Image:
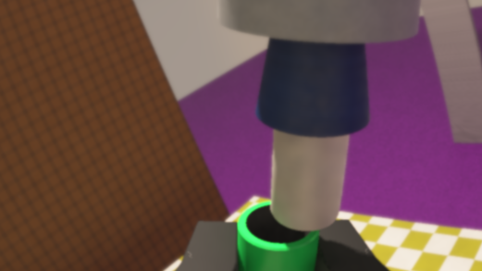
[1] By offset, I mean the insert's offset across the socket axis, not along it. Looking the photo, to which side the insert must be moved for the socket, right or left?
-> Left
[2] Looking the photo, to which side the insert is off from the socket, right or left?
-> Right
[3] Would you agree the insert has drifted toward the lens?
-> Yes
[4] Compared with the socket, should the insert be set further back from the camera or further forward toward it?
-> Further back
